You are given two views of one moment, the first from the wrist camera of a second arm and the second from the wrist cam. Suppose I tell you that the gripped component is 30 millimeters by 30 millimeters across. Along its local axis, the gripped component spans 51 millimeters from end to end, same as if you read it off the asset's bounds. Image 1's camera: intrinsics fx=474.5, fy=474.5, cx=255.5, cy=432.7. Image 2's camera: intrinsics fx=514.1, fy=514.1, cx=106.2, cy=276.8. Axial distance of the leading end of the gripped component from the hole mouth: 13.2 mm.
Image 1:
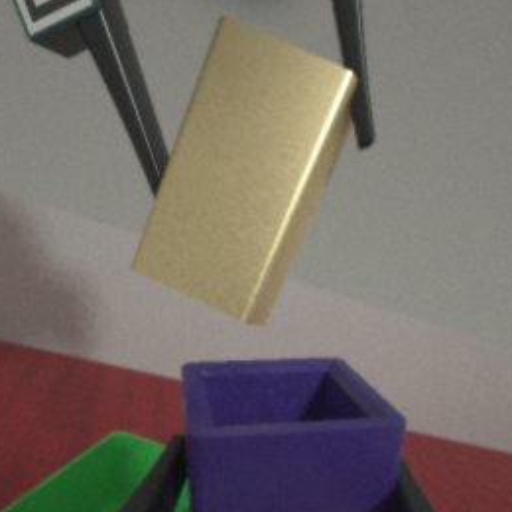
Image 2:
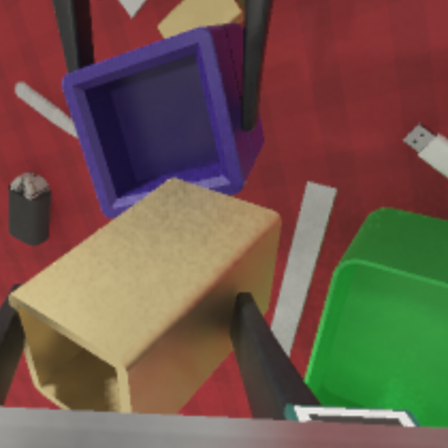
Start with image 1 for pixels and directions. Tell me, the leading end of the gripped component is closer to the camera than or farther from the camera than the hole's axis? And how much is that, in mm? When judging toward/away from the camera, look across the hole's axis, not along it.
26.7 mm farther
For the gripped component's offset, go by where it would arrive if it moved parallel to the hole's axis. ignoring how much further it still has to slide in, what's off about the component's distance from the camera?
it's too far
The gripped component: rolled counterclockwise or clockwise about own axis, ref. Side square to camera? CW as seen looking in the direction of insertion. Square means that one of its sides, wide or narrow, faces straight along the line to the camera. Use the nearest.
Clockwise
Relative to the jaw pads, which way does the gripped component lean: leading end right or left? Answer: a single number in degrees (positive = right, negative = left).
-38.1
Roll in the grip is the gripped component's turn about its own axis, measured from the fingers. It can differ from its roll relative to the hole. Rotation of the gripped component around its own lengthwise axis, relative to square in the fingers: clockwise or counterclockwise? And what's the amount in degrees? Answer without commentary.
6.5° counterclockwise
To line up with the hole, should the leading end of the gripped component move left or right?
Right
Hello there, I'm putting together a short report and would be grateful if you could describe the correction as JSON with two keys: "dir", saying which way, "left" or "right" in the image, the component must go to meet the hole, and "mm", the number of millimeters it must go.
{"dir": "right", "mm": 17.4}
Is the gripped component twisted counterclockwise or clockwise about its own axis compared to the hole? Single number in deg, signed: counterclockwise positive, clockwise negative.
-20.8
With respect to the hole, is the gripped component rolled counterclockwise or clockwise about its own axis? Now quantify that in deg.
20.8° clockwise
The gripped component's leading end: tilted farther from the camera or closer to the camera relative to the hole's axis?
Closer
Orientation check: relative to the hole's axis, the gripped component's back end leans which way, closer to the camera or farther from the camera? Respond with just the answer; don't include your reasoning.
Farther
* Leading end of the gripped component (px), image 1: (204, 300)
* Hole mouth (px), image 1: (279, 388)
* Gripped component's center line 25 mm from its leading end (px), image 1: (244, 200)
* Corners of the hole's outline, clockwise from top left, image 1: (203, 367), (327, 363), (375, 413), (214, 422)
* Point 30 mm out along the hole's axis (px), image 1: (285, 236)
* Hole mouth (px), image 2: (150, 133)
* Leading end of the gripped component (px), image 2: (218, 245)
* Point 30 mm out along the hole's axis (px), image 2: (110, 162)
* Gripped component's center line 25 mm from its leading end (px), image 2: (156, 302)
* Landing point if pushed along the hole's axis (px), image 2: (226, 227)
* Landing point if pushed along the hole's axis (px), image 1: (205, 351)
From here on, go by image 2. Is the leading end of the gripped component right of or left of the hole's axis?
Right
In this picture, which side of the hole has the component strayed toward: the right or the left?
It has strayed toward the right.
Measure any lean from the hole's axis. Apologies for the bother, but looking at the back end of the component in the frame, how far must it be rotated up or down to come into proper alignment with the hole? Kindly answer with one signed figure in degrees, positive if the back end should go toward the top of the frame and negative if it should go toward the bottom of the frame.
+13.2°
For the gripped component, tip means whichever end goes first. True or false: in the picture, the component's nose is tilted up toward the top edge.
True
